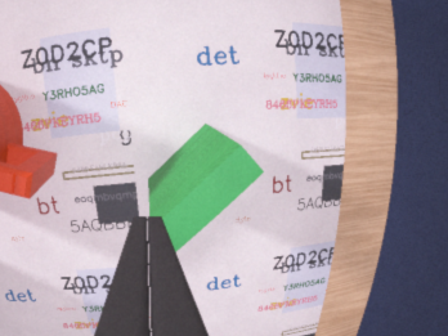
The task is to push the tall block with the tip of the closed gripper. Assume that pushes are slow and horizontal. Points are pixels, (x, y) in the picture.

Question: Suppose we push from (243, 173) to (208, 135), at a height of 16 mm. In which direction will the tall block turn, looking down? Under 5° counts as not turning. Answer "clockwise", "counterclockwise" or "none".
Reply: counterclockwise
